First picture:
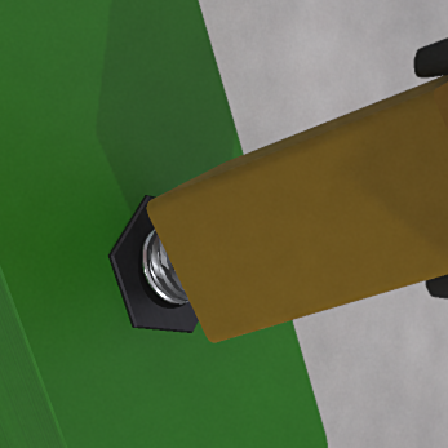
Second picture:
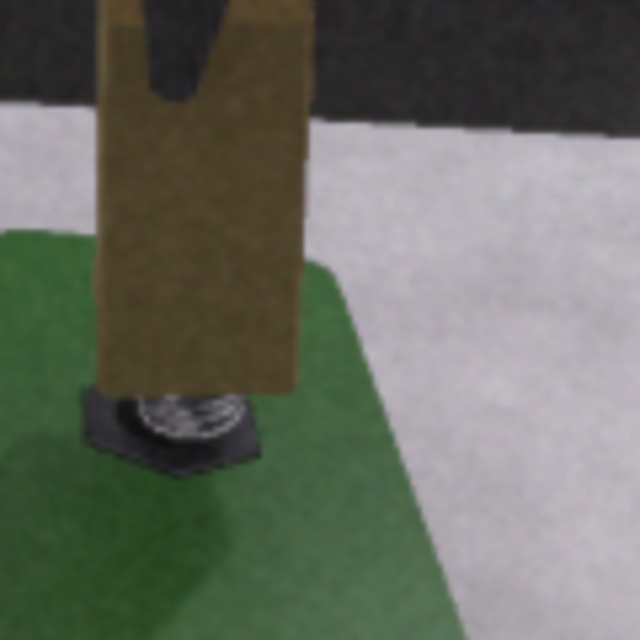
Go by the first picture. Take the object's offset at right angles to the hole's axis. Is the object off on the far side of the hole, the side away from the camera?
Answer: No
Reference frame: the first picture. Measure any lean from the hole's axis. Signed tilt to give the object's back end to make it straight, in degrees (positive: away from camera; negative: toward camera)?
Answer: -2°
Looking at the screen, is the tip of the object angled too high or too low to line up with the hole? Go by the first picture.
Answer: Too low
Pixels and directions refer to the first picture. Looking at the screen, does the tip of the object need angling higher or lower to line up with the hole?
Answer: Higher
